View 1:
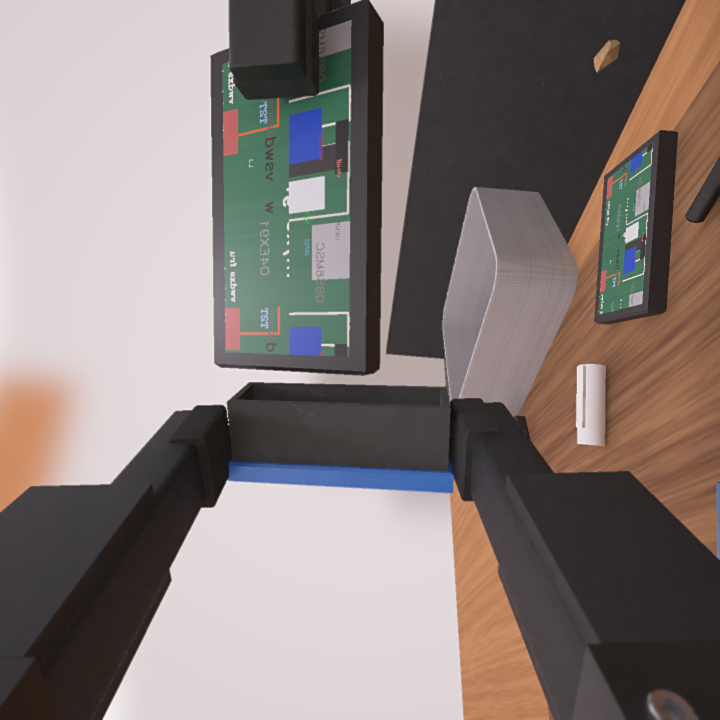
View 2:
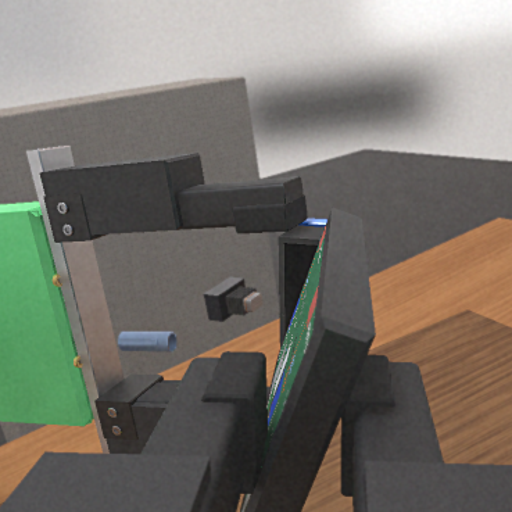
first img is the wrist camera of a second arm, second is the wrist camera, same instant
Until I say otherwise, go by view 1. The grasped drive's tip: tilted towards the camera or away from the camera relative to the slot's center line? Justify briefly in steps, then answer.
If it were straight, the grasped drive would be seen about 73° from end-on
It's seen about 85° from end-on
Its rear end leans 85 - 73 = 12° away from the camera, so its tip points towards the camera
Answer: towards
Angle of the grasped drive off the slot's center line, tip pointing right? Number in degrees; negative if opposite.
-3
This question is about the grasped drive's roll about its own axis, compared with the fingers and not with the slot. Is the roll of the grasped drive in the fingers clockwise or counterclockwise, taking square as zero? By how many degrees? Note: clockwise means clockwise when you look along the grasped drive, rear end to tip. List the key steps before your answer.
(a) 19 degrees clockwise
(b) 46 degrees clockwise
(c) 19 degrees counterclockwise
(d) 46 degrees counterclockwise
Across its tip, its midline runs from (228, 366) to (368, 374)
Square in the fingers, that would run from (212, 368) to (376, 372)
So it's rolled about 19° clockwise
Answer: a
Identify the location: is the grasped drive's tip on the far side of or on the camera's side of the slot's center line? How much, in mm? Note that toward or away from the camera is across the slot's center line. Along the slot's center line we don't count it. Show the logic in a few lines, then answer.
View 1: tip at (292, 370), slot at (340, 393)
View 2: tip at (318, 288), slot at (303, 325)
Let g be the gap along the axis, d the offset away from view 1's camera, and s the offset to the right in view 1
s ≈ -13.4 mm
In view 1 it looks 7.4 mm out along the axis: 0.94 g + 0.34 d + 0.02 s = 7.4
In view 2 it looks -12.3 mm out along the axis: 0.45 g - 0.66 d + 0.6 s = -12.3
Solving: g = 4.7 mm, d = 9.6 mm
Answer: 9.6 mm to the far side
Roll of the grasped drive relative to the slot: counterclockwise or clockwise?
clockwise
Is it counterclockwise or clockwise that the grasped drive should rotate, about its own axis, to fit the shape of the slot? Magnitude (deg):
19 degrees counterclockwise
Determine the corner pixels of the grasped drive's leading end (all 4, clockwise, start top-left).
(220, 367), (235, 366), (373, 373), (362, 375)
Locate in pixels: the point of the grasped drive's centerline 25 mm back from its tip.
(292, 285)
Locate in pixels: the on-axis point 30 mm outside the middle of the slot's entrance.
(336, 286)
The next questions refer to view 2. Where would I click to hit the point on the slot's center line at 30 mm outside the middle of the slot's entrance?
(275, 361)
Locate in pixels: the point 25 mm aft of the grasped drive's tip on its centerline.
(314, 315)
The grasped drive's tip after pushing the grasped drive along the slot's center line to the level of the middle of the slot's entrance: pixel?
(321, 283)
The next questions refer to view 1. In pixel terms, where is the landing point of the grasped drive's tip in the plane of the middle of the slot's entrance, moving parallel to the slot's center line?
(293, 385)
